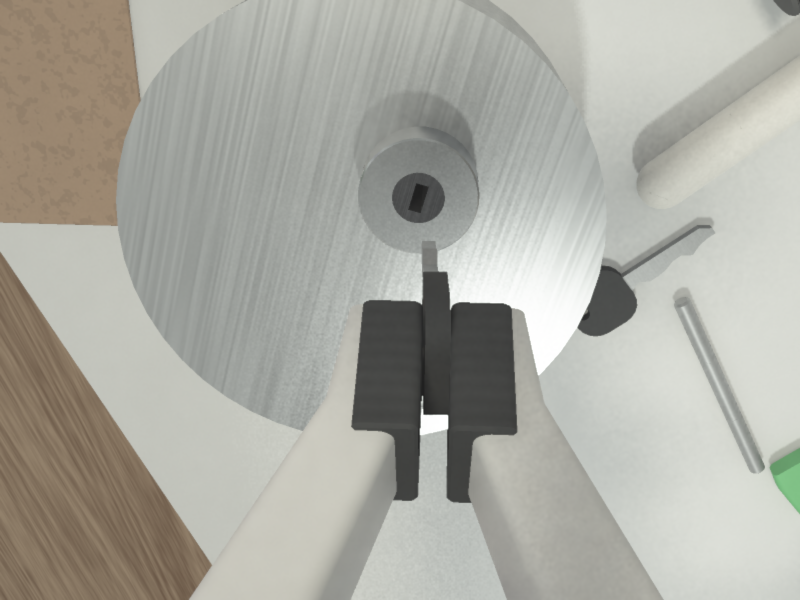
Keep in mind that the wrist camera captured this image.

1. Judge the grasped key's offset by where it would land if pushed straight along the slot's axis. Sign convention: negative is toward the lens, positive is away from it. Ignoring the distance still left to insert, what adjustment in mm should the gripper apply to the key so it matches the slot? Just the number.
3.2
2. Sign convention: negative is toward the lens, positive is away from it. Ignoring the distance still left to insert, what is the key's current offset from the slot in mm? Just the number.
-3.2
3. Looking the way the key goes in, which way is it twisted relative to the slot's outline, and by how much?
Counterclockwise, 15°
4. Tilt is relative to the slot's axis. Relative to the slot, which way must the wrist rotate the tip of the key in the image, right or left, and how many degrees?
Right, 3 degrees
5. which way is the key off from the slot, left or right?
right
